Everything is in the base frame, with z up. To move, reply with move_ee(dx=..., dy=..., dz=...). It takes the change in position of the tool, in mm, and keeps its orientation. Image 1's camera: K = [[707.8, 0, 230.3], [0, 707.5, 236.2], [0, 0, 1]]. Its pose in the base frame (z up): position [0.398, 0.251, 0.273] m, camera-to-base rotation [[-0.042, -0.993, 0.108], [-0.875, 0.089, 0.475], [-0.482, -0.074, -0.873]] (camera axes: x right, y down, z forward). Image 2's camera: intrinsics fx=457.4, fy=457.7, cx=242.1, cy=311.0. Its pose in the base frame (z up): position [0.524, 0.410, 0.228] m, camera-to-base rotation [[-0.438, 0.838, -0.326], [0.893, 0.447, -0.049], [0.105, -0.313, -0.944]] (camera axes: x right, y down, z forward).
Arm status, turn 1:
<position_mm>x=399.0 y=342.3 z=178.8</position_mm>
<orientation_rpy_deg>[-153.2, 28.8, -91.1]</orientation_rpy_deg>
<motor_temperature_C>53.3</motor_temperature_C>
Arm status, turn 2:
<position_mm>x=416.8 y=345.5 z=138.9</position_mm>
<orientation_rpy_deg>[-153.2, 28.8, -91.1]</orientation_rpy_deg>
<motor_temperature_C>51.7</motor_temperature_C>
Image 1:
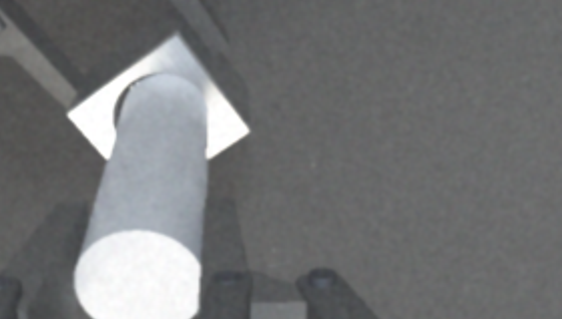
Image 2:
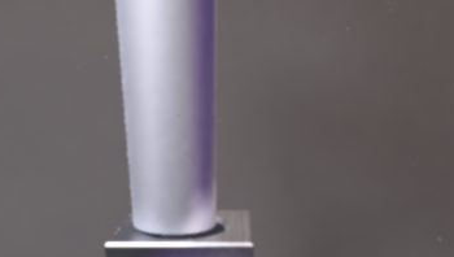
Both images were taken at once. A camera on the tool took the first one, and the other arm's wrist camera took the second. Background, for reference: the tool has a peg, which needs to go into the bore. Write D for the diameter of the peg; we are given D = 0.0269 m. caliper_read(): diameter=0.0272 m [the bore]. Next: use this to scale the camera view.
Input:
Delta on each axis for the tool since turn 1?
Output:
x=17.8 y=3.2 z=-39.9
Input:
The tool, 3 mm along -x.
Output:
move_ee(dx=-3.0, dy=0.0, dz=0.0)
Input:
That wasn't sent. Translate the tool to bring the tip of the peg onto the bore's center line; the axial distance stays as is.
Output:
move_ee(dx=-1.4, dy=2.4, dz=0.1)
